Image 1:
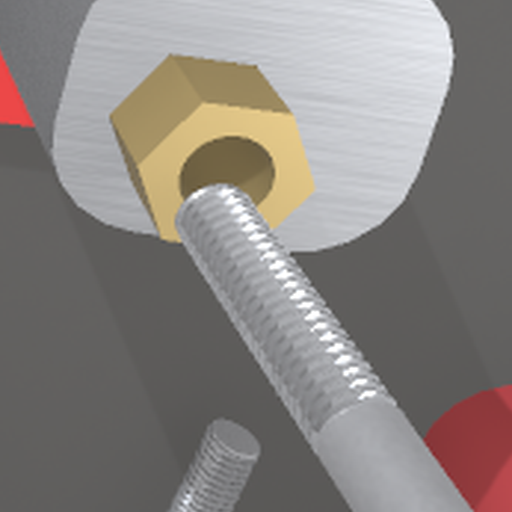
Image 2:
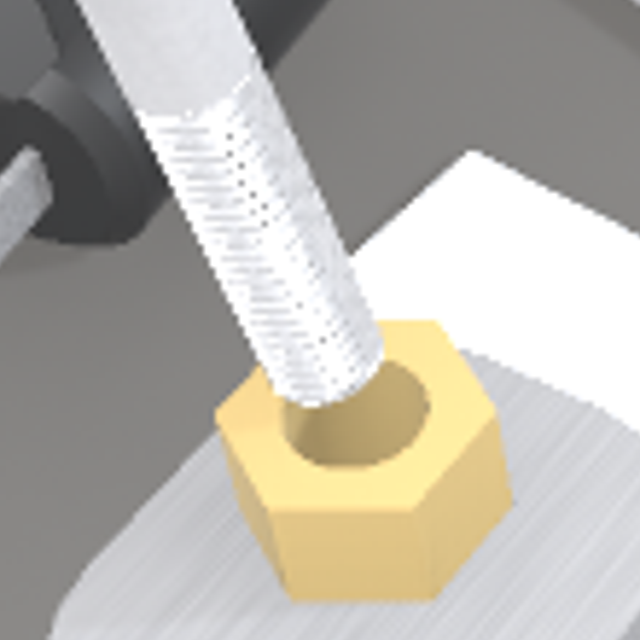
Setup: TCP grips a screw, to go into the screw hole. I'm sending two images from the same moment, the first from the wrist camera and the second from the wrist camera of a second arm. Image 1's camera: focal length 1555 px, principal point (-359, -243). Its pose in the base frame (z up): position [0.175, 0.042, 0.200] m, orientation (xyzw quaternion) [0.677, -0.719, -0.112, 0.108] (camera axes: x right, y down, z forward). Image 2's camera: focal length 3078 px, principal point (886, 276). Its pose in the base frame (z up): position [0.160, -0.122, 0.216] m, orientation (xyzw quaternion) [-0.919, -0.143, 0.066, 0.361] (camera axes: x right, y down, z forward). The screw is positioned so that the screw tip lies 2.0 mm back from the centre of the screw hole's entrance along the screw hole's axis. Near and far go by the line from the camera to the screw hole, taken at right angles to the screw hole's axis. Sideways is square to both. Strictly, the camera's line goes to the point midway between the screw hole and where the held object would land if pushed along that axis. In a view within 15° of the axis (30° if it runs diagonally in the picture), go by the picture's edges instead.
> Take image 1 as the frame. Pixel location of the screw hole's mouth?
(226, 178)
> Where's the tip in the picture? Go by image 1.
(211, 213)
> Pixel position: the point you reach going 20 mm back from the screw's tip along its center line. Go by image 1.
(313, 366)
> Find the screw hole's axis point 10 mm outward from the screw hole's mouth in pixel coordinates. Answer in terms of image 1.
(265, 238)
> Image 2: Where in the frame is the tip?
(327, 359)
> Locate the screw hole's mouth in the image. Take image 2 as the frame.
(355, 412)
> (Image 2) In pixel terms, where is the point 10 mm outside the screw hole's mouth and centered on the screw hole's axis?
(331, 307)
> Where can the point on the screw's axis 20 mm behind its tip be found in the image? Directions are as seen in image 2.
(230, 157)
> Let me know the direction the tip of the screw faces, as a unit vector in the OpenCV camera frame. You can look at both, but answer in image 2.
[0.15, 0.63, 0.77]
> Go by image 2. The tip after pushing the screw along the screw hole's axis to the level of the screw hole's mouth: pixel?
(331, 380)
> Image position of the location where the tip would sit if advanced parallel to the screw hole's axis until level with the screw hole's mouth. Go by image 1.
(204, 202)
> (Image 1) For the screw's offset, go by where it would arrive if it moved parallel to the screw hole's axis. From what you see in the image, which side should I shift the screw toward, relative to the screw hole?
The right
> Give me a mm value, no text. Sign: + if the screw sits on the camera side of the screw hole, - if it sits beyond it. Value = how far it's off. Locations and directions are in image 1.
-1.3
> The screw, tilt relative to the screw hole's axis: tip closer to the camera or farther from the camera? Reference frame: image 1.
closer
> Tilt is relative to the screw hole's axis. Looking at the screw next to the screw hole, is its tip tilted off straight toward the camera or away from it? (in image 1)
Its tip is tilted off toward the camera.
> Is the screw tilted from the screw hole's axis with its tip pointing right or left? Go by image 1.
left
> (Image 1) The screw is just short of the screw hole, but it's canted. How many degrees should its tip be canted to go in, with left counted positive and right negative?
-2°
